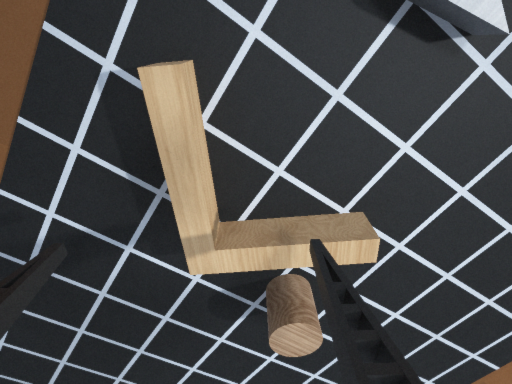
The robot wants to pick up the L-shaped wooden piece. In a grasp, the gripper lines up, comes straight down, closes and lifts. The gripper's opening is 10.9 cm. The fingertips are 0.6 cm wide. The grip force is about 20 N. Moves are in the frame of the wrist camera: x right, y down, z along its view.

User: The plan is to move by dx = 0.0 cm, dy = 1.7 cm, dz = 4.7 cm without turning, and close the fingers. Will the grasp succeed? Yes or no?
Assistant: No

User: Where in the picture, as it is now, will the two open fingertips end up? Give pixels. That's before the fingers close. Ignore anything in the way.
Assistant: (118, 260) and (295, 257)

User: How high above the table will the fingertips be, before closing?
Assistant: 1.3 cm
